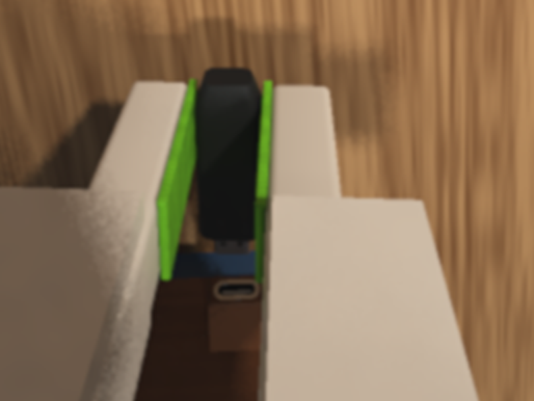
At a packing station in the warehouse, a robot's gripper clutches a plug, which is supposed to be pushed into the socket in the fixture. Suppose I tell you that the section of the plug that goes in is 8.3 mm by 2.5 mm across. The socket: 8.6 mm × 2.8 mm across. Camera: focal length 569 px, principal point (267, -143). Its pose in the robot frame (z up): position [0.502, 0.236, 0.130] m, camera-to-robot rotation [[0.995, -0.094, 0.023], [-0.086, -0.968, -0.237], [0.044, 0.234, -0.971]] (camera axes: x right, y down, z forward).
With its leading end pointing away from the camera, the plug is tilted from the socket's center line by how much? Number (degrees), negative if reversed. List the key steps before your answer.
If it were straight, the plug would be seen about 42° from end-on
It's seen about 40° from end-on
Its tail end leans 42 - 40 = 2° closer to the camera, so its leading end points farther from the camera
Answer: 2
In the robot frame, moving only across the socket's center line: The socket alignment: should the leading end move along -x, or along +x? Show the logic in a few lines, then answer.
Move right ≈ 0.9 mm, along [1.00, -0.09, -0.02]
Move farther from the camera ≈ 0.0 mm, along [-0.02, 0.00, -1.00]
x: 0.9 × 1.0 + 0.0 × -0.02 = 0.9 mm
Answer: +x
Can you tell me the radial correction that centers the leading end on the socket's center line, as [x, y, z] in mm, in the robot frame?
[0.9, -0.1, 0.0]
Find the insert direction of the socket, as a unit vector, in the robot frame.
[-0.09, -1.00, 0.00]
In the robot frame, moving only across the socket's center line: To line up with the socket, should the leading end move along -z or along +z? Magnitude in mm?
0.0 mm
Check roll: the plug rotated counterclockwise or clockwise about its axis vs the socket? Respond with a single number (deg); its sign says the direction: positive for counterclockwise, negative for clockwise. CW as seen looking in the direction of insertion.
-4
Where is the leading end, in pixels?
(232, 250)
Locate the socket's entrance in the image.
(236, 289)
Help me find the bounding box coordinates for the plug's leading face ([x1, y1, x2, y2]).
[213, 244, 250, 255]
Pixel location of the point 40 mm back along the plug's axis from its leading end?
(228, 98)
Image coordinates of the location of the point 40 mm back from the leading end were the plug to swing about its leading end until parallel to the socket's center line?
(230, 93)
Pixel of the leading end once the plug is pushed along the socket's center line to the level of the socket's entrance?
(232, 289)
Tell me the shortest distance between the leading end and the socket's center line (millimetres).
0.9 mm
